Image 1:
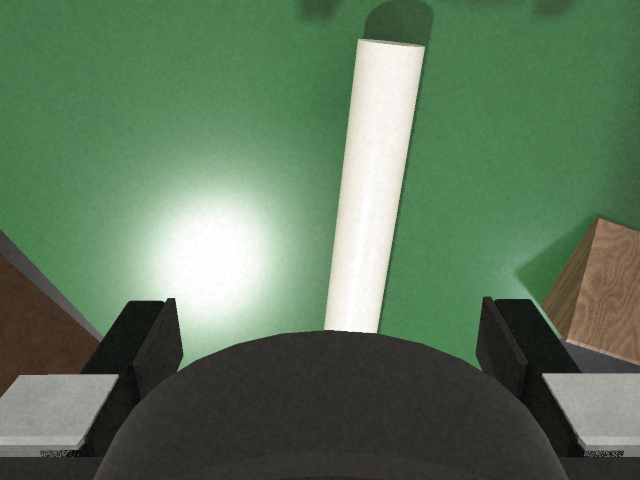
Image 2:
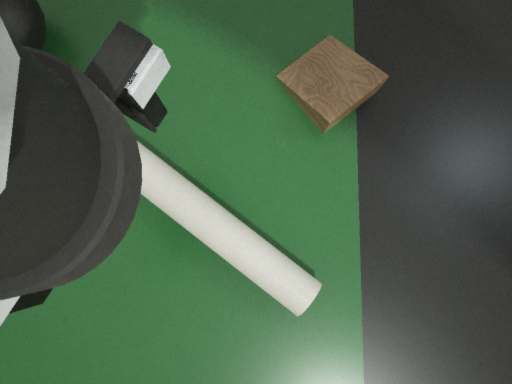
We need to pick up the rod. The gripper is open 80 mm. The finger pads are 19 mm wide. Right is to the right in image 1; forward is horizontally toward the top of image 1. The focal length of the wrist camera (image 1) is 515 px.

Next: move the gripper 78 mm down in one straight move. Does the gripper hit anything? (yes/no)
no

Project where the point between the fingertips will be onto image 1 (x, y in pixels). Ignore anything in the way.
(327, 218)

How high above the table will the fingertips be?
57 mm
